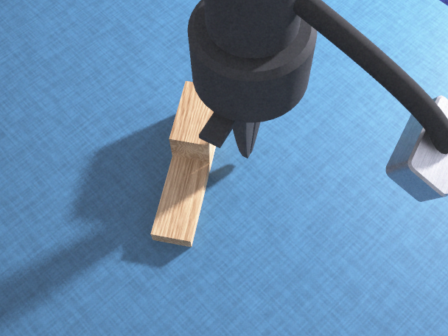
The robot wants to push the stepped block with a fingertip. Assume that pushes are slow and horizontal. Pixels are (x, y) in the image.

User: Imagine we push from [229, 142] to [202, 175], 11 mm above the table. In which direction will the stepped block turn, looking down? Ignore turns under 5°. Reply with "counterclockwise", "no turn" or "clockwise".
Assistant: clockwise
